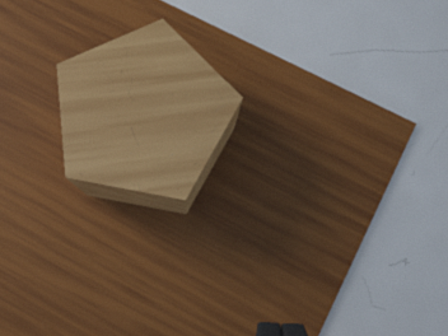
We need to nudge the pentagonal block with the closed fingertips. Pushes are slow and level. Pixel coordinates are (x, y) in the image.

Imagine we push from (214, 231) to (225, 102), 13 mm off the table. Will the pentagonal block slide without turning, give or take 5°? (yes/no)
no
